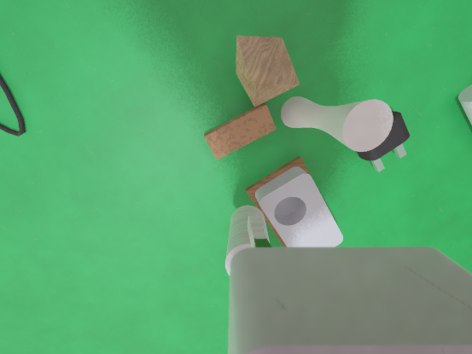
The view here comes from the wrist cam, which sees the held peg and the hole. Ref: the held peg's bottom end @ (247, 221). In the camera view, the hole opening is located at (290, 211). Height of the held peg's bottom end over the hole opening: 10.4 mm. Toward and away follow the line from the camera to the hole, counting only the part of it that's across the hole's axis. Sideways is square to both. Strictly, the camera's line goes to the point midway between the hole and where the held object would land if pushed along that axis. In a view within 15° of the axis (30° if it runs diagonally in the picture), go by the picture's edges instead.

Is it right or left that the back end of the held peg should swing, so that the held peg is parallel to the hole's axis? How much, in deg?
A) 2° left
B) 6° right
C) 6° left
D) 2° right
B

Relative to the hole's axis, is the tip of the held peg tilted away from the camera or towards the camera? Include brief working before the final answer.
Tip at (247, 221)
30 mm back along its center line: (248, 237)
If it were straight, that would be at (254, 241)
The difference has a component of 5.4 px towards the camera
At about 1.09 px/mm, that's 5.4 / 1.09 = 5.0 mm
Its back end leans asin(5.0 / 30) = 10° that way, so its tip points away from the camera
So: away

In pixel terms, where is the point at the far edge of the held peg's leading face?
(255, 234)

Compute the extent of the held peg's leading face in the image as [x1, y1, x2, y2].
[231, 205, 264, 236]

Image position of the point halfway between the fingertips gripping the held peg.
(251, 248)

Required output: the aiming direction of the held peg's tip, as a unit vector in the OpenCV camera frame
[0.11, -0.28, 0.95]

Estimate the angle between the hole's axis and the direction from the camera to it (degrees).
35

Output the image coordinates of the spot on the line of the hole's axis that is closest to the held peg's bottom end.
(294, 217)

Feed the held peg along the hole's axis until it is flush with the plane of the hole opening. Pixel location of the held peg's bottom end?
(245, 215)

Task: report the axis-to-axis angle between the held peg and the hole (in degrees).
11
